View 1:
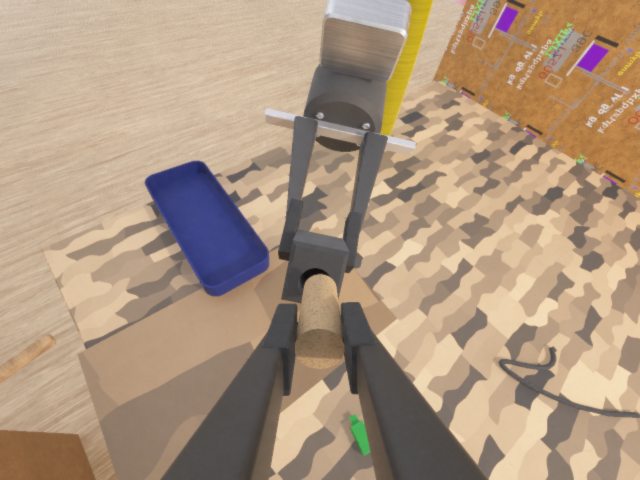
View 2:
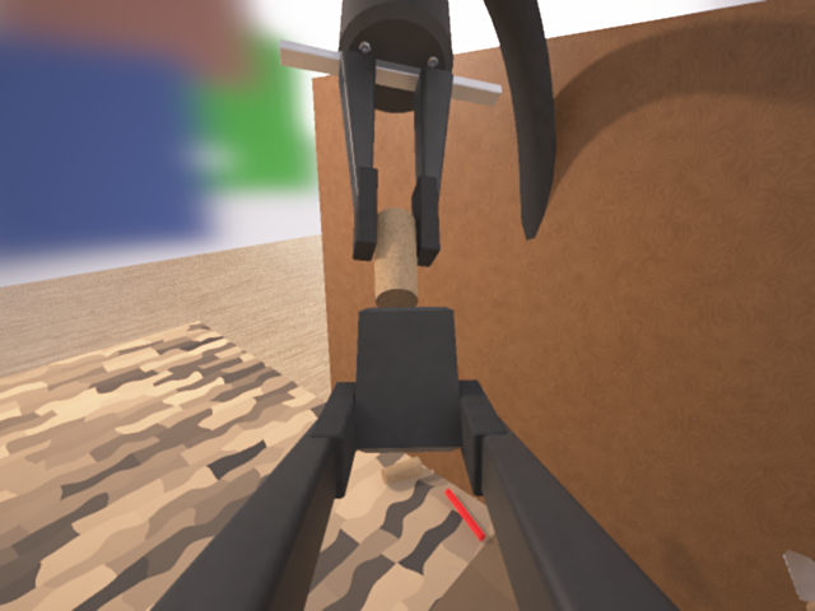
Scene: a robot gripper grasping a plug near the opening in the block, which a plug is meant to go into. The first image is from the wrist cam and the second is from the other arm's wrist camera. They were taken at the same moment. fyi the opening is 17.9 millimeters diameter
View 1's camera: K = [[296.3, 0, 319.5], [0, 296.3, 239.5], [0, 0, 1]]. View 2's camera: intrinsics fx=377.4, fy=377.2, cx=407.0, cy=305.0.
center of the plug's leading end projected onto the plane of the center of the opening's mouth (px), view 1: [320, 282]
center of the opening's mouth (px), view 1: [315, 284]
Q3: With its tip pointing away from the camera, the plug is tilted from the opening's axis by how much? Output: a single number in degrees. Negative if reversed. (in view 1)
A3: -11
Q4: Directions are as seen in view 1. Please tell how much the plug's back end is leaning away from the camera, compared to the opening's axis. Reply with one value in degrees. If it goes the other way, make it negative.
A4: 11
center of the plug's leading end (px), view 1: [320, 288]
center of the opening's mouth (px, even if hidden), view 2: [403, 326]
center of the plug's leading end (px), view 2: [397, 301]
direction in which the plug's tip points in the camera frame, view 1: [0.01, -0.37, 0.93]
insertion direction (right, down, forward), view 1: [-0.01, -0.18, 0.98]
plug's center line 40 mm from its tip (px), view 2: [394, 226]
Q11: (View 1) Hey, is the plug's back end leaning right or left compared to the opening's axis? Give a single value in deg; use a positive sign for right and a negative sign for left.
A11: -1
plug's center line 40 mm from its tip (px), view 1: [319, 345]
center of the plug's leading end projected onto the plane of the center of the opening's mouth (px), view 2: [397, 325]
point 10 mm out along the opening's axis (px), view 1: [315, 291]
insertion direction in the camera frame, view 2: [0.02, 0.92, -0.40]
